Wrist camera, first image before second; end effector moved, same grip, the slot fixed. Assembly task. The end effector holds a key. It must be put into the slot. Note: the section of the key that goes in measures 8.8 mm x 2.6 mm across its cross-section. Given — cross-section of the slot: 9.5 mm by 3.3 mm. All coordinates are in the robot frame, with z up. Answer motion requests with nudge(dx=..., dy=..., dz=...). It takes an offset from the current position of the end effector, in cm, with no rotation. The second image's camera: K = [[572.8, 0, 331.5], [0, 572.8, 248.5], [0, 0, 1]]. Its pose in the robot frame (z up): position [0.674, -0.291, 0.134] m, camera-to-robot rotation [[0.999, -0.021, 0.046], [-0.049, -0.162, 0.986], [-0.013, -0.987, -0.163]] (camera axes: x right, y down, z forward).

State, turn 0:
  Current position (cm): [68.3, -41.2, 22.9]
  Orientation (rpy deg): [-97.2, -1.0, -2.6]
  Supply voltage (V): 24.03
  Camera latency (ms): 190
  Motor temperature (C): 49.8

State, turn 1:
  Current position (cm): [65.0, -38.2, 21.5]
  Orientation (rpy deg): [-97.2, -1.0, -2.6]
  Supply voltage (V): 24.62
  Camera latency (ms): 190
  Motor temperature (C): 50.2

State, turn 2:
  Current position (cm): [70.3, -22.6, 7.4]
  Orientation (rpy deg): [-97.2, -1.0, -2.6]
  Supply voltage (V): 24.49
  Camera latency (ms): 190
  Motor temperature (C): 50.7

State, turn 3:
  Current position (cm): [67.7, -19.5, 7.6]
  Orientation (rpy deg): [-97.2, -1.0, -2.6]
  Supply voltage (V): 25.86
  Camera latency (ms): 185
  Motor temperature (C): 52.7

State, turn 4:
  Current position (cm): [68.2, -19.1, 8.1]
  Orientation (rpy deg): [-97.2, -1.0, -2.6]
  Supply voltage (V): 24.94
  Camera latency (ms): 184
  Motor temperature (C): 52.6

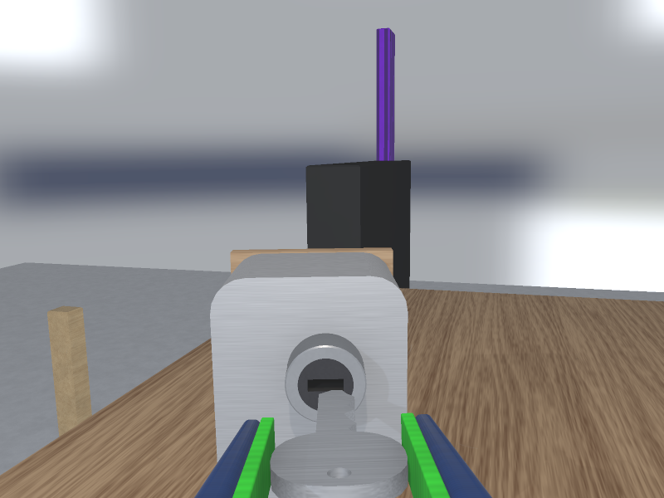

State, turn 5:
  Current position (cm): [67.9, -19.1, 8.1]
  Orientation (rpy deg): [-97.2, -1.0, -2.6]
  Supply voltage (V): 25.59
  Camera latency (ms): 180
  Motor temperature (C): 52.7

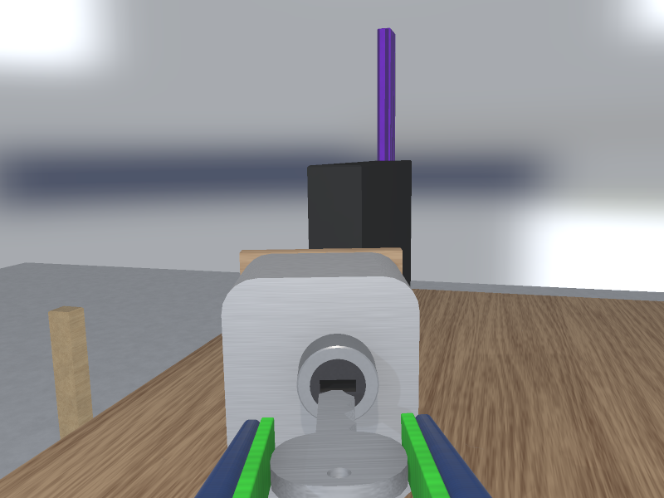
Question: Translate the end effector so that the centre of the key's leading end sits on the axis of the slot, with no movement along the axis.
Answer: nudge(dx=0.0, dy=0.0, dz=-0.1)
